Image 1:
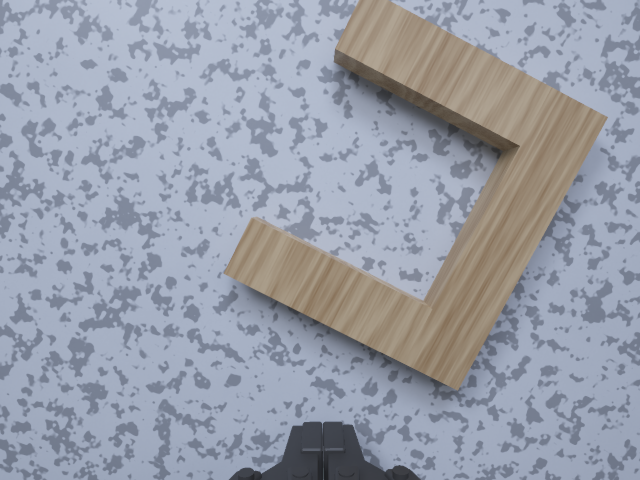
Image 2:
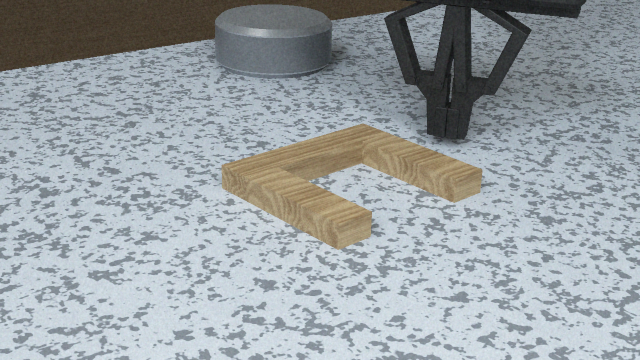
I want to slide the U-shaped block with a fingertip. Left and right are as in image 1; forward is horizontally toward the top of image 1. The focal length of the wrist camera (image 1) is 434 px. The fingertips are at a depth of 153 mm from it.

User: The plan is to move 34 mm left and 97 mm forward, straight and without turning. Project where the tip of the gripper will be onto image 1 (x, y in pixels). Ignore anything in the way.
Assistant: (220, 158)

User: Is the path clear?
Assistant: No.
